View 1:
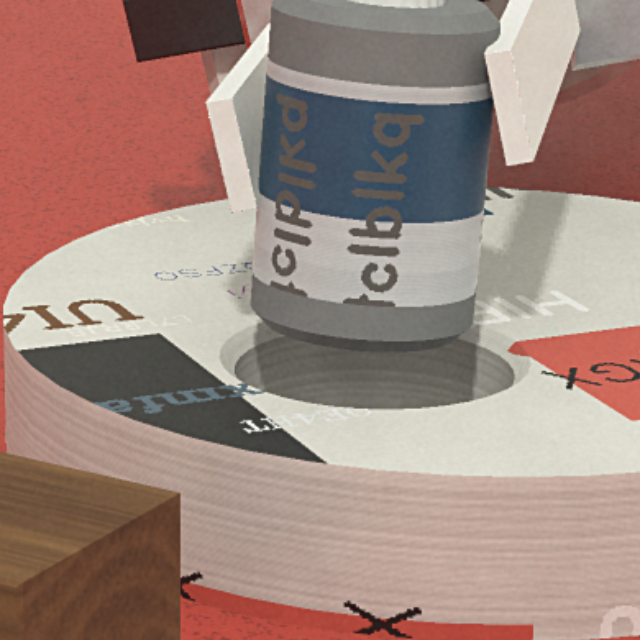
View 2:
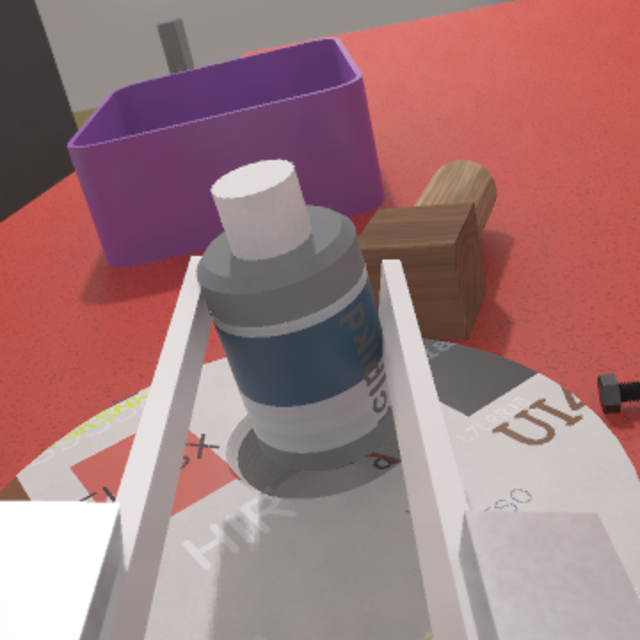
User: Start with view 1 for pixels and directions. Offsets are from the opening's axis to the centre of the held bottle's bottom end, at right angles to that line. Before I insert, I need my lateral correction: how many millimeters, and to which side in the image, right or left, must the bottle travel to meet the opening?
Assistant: 2 mm, right

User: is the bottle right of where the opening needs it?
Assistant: no

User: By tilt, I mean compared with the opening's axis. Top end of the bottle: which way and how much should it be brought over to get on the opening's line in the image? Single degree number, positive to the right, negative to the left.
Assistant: -3°

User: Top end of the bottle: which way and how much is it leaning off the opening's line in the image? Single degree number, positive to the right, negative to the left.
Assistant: 3°

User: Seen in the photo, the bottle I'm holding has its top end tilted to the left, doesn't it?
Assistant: No

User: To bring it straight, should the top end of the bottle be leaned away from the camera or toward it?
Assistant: Lean it 4 degrees toward the camera.

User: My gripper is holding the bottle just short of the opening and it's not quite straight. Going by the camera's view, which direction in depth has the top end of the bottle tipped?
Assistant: Away from the camera

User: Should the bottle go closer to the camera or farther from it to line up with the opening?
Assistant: Closer

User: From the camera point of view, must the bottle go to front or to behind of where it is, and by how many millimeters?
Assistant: To front, 3 mm

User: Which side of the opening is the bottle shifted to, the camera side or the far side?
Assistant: The far side, 3 mm.
